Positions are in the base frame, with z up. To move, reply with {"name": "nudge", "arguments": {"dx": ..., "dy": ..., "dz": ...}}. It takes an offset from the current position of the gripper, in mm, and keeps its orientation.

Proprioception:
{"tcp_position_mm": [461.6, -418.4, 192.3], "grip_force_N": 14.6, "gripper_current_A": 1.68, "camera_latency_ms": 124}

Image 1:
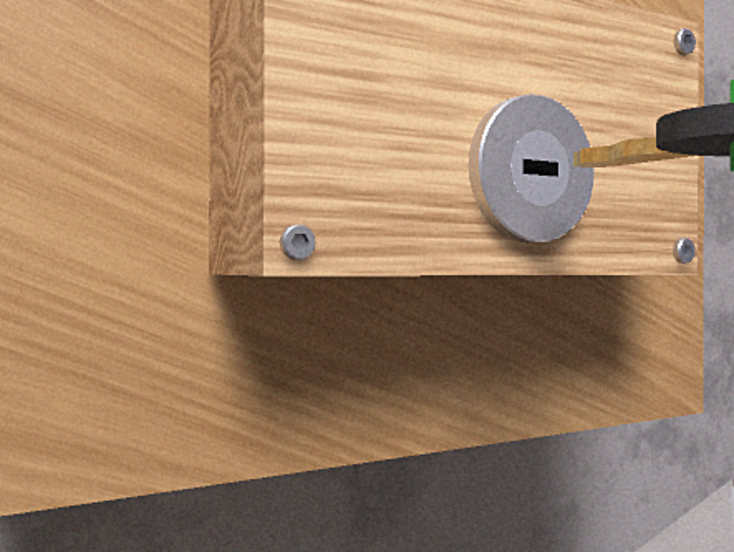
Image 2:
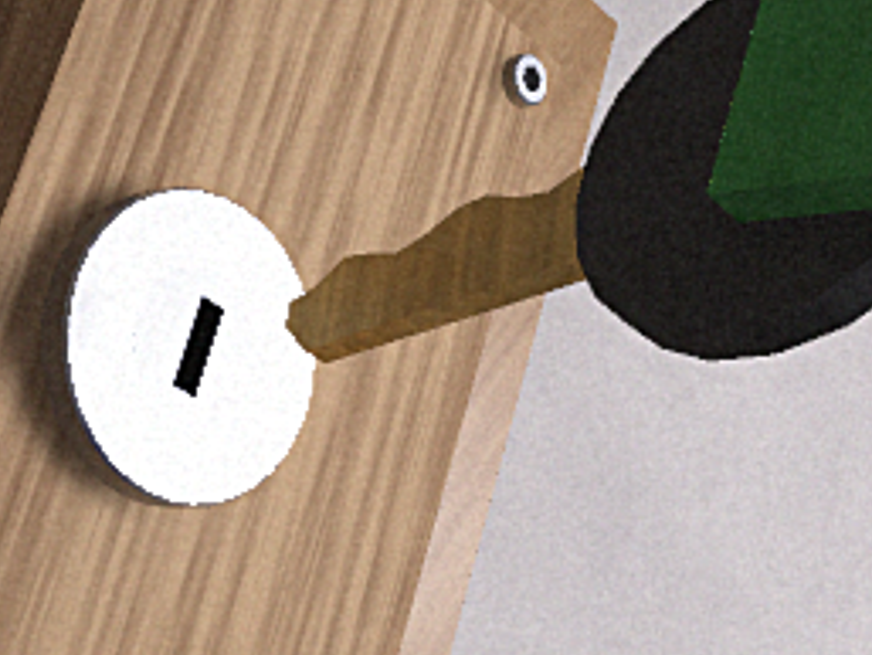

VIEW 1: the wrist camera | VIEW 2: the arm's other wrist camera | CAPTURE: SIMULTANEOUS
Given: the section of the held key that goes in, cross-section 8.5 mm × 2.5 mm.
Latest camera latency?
124 ms
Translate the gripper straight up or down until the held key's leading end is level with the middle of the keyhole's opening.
{"name": "nudge", "arguments": {"dx": 0.0, "dy": 0.0, "dz": -12.5}}
